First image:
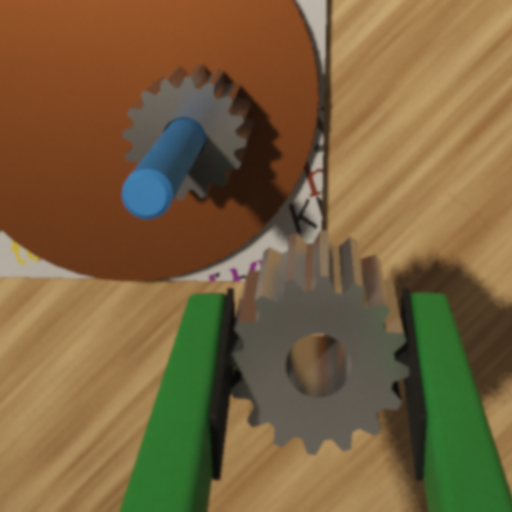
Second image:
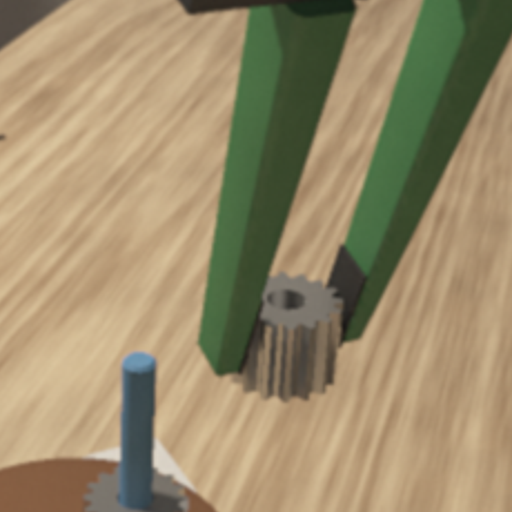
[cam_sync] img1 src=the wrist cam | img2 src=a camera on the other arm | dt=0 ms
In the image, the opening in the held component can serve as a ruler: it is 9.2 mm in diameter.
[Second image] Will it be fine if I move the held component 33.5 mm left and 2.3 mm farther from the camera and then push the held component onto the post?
Yes. It's already straight, so go ahead.
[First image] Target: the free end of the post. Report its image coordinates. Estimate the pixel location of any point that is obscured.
(146, 195)
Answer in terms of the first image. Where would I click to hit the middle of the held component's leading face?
(318, 308)
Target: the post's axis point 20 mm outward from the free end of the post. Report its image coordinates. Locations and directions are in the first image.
(118, 238)
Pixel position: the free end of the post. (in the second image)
(139, 359)
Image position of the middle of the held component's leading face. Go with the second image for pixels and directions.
(281, 370)
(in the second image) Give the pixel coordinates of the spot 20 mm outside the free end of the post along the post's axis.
(141, 285)
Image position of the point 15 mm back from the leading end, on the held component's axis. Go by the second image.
(285, 315)
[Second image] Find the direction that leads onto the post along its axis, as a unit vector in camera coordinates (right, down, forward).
[-0.05, 0.92, 0.38]
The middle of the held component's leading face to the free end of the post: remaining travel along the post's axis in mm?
0.2 mm
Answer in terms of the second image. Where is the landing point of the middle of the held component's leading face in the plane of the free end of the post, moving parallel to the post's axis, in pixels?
(281, 371)
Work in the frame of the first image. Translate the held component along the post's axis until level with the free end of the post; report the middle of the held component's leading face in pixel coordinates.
(318, 307)
